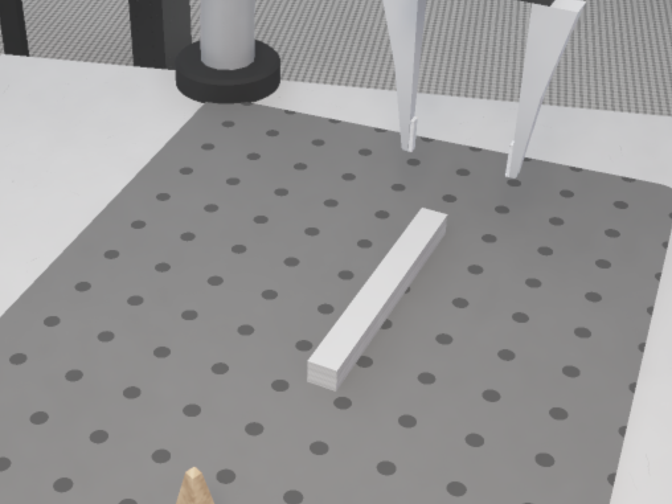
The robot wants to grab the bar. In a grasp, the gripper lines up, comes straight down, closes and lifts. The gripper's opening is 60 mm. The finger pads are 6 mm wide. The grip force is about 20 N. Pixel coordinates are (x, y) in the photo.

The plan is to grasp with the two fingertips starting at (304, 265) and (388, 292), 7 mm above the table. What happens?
A finger hits the bar on the way in.
